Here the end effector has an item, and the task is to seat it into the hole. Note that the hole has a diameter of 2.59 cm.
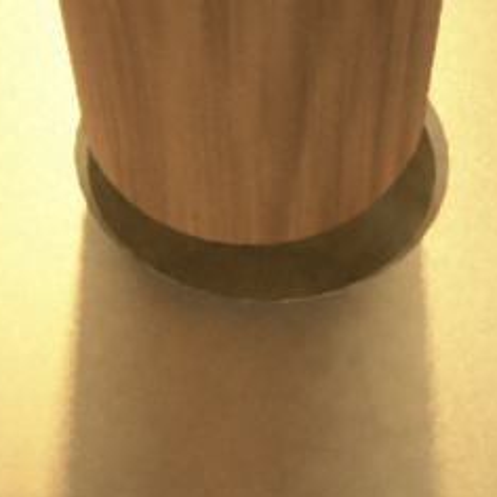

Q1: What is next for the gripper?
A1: Tilt the item's tail end 2° right and 9° away from the camera, pivoting on its lower end. Shift the item 0.8 mm right. Then guide it straight in.
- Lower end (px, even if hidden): [253, 109]
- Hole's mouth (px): [262, 151]
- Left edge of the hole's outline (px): [86, 140]
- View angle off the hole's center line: 46°
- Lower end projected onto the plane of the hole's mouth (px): [251, 154]
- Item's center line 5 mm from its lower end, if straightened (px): [255, 49]
